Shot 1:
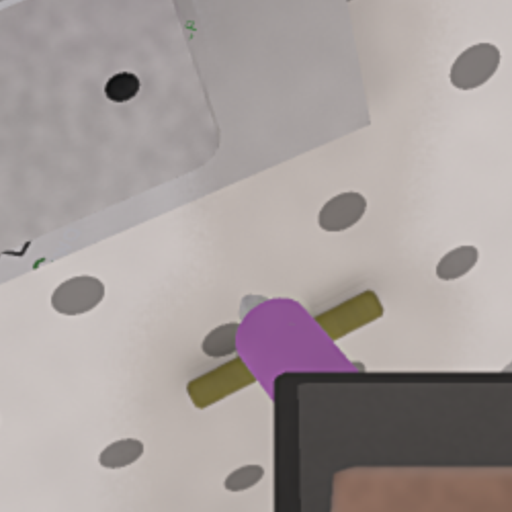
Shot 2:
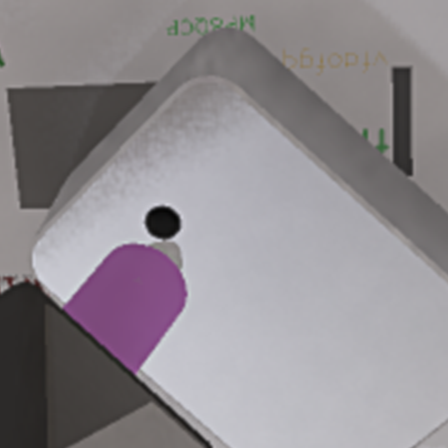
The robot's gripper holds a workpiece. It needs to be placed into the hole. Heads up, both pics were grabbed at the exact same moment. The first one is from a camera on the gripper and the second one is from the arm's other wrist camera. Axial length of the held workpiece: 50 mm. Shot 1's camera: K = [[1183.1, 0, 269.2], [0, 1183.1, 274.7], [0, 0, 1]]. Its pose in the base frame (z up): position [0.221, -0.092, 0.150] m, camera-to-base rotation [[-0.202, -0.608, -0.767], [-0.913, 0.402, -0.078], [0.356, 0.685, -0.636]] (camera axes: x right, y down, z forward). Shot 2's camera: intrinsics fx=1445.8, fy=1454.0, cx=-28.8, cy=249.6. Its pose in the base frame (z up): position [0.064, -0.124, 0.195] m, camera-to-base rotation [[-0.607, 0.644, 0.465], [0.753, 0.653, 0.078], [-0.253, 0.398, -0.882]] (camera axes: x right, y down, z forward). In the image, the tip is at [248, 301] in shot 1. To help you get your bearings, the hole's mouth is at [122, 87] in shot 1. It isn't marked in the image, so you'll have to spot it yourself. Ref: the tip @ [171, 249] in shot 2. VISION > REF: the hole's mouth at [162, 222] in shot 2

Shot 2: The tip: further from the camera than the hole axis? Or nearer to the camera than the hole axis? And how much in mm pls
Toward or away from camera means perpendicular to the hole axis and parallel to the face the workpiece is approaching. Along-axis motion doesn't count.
11 mm nearer
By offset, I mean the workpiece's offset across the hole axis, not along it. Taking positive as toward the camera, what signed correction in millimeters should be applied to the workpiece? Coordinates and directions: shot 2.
-11 mm
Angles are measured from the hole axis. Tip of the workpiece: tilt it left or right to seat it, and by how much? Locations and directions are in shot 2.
Left by 11.8°
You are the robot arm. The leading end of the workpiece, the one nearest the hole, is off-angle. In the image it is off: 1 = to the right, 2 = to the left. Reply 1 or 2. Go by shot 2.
1
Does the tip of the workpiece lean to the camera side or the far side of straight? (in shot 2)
It leans to the camera side, by 10.5°.
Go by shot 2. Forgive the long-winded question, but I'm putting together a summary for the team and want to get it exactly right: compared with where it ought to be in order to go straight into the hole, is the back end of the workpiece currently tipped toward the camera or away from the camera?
Away
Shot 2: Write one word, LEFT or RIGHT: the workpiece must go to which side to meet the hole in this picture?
LEFT
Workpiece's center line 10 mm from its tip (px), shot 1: [284, 347]
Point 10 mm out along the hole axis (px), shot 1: [146, 137]
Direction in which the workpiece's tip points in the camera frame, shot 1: [-0.39, -0.46, 0.79]
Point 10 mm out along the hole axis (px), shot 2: [150, 256]
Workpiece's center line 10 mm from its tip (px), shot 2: [130, 301]
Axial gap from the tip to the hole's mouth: 30 mm
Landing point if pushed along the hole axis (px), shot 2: [205, 145]
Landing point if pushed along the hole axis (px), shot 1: [168, 138]
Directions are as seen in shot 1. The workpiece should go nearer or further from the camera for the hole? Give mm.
Nearer, 11 mm.
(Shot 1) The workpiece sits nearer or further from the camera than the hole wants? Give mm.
Further, 11 mm.
